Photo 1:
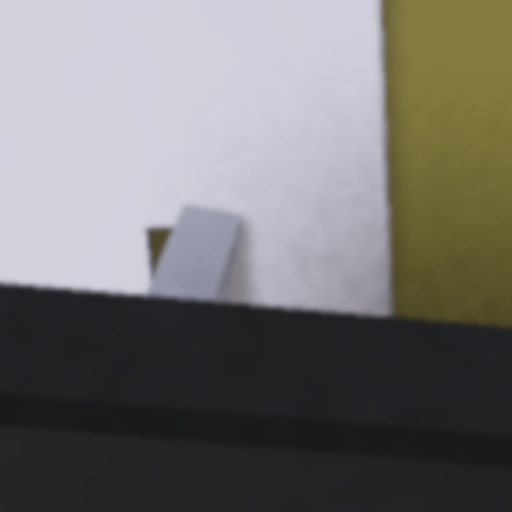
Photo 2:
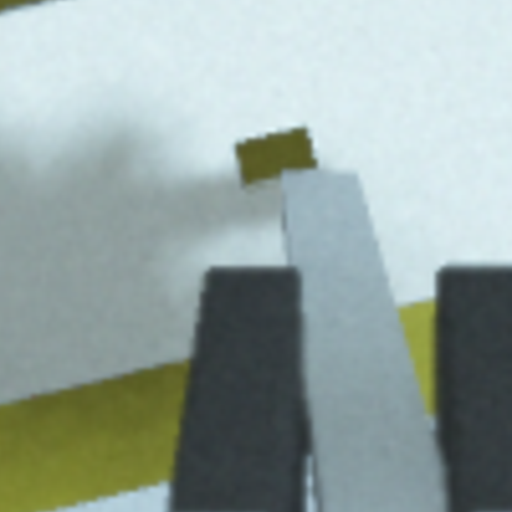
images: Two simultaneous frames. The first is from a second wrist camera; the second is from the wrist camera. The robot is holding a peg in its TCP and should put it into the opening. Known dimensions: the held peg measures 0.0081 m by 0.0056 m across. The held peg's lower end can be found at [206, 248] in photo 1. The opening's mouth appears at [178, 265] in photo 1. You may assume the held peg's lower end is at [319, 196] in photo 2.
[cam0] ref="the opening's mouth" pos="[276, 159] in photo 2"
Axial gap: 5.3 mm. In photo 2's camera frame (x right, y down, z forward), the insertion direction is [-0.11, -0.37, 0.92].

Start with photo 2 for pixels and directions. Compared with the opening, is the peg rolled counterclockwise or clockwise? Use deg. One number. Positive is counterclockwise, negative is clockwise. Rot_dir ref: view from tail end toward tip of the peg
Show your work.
Across its tip, its midline runs from [281, 198] to [357, 195]
Matched to the opening, that would run from [282, 206] to [356, 187]
So it's rolled about 13° clockwise
=> -13
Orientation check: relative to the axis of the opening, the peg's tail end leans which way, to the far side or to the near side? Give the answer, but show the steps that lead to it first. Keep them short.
If it were straight, the peg would be seen about 20° from end-on
It's seen about 17° from end-on
Its tail end leans 20 - 17 = 3° to the near side, so its tip points to the far side
=> Near side
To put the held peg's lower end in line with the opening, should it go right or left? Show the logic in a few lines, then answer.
Tip at [319, 196], opening at [276, 159]
Gap along the axis ≈ 5.3 mm
Pushed straight in, it lands at [316, 180]
Its miss has a component of 36.2 px right
Scale that way ≈ 9.22 px/mm
Offset = 36.2 / 9.22 = 3.9 mm
=> Left
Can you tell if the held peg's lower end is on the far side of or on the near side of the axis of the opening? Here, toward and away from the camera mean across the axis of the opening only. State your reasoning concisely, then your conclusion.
Photo 2: tip at [319, 196], opening at [276, 159]
Photo 1: tip at [206, 248], opening at [178, 265]
Let g be the gap along the axis, d the offset away from photo 2's camera, and s the offset to the right in photo 2
s ≈ 3.9 mm
In photo 2 it looks 4.5 mm out along the axis: 0.32 g + 0.95 d - 0.03 s = 4.5
In photo 1 it looks -2.2 mm out along the axis: 0.37 g - 0.19 d - 0.91 s = -2.2
Solving: g = 5.2 mm, d = 3.1 mm
=> Far side
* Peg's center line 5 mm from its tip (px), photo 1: [200, 267]
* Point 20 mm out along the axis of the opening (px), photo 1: [159, 346]
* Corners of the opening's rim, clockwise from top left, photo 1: [145, 227], [205, 224], [211, 303], [152, 306]
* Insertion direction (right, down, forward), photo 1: [0.11, -0.41, 0.90]
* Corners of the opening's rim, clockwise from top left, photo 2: [231, 143], [307, 124], [320, 174], [245, 193]
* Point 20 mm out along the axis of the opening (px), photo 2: [284, 224]
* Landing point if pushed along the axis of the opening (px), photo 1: [210, 229]
